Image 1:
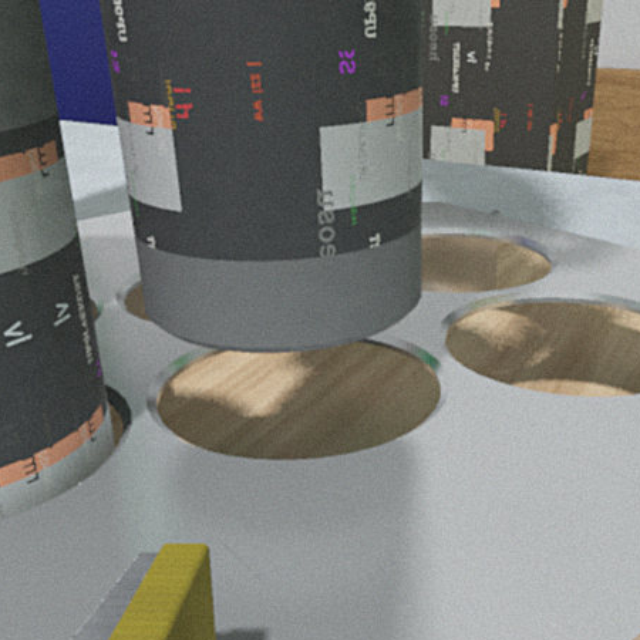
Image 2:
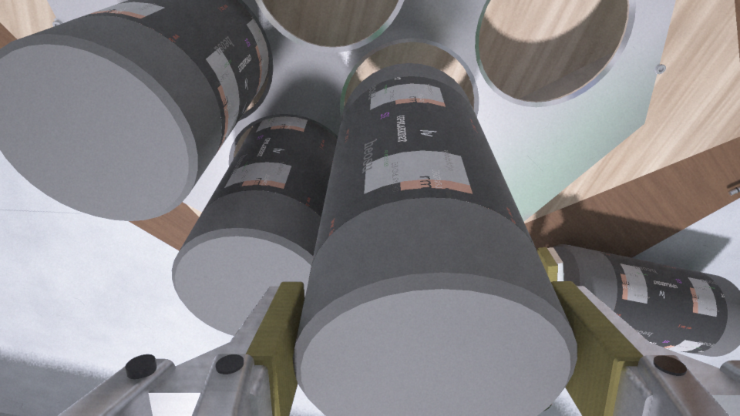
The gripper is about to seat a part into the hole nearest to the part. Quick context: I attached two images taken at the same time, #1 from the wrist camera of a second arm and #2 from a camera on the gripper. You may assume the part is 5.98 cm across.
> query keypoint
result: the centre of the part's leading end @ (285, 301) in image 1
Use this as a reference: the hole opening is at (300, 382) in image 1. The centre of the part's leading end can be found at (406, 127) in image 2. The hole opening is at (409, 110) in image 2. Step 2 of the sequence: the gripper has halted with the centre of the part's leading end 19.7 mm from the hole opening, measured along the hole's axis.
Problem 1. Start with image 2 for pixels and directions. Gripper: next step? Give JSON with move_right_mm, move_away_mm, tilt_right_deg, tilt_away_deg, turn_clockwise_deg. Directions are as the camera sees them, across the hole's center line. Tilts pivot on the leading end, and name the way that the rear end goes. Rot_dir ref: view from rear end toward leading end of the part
{"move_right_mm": 2.2, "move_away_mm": 0.2, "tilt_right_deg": 0, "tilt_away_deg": 0, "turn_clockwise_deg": 0}
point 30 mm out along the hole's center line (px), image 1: (292, 256)
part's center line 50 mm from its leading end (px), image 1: (268, 59)
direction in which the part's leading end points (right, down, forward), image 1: [0.02, 0.90, 0.44]
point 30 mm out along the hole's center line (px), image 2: (412, 137)
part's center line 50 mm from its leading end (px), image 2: (412, 186)
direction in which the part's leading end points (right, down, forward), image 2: [0.02, -0.57, 0.82]
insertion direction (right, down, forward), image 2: [0.01, -0.57, 0.82]
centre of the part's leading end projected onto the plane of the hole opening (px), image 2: (404, 110)
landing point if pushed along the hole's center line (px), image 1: (290, 382)

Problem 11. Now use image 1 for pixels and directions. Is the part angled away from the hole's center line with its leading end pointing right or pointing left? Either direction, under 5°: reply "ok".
ok

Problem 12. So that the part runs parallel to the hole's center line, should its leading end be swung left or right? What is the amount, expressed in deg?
0°

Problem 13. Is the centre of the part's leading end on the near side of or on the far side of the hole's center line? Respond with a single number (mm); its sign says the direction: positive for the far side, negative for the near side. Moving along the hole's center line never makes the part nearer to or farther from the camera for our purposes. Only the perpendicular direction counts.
+0.4

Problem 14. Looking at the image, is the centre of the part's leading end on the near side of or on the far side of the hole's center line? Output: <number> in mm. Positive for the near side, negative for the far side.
-0.4
